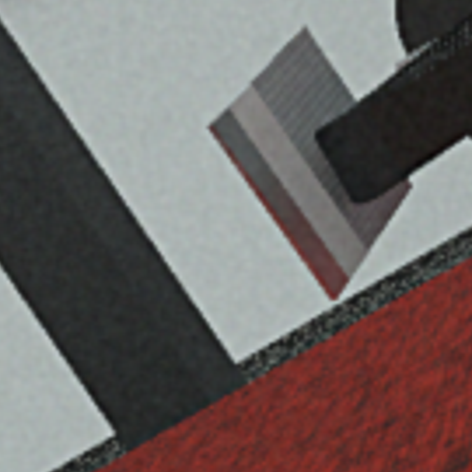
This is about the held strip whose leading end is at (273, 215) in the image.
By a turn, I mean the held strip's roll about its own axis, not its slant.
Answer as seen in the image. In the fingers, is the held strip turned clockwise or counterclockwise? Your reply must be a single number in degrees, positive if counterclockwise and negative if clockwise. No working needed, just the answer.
-8
